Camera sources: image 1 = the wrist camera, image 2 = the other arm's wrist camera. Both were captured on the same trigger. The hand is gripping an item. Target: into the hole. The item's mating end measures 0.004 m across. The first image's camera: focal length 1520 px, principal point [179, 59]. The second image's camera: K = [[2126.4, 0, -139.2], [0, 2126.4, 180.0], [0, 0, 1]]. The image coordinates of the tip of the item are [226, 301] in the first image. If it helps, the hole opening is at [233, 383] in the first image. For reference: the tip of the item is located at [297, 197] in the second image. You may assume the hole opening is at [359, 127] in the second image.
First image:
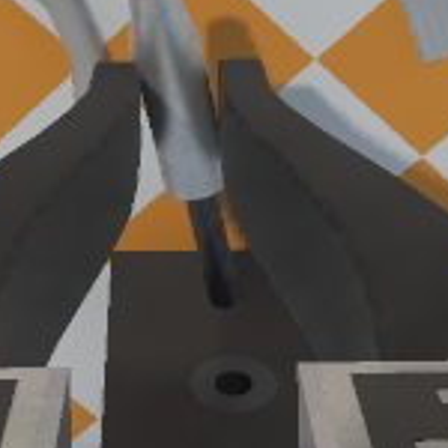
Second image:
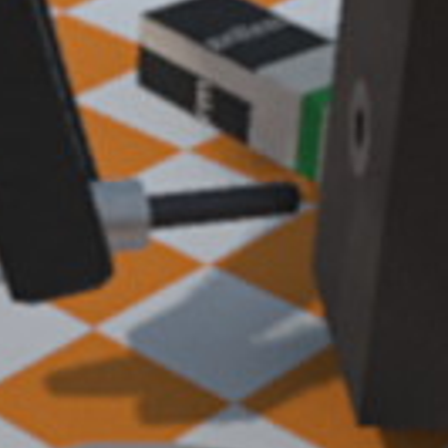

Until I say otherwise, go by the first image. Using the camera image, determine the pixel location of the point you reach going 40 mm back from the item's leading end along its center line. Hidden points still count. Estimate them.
[158, 19]
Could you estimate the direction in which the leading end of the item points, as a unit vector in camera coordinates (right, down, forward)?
[0.21, 0.87, 0.44]
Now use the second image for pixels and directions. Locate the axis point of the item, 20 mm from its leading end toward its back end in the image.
[122, 215]
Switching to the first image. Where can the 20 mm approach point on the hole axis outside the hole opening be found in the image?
[233, 248]
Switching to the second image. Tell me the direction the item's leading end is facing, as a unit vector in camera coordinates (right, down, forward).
[0.99, -0.10, 0.13]
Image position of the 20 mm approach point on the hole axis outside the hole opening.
[175, 126]
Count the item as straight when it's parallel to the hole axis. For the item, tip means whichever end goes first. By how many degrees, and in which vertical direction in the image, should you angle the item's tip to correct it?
6° down
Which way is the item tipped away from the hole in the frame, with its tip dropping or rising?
rising
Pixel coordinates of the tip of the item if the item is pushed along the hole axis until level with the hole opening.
[352, 197]
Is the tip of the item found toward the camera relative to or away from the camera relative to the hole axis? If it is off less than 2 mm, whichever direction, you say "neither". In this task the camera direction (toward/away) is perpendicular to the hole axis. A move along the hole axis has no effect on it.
away
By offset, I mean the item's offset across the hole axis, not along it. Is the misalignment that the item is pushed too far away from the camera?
Yes
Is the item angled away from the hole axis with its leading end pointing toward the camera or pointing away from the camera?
away
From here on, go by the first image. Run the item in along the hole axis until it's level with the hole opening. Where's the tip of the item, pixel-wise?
[226, 340]
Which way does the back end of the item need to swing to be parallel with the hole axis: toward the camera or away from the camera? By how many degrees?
toward, 1 deg
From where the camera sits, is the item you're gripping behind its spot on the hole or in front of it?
Behind
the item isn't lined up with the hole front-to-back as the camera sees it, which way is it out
back, away from the camera
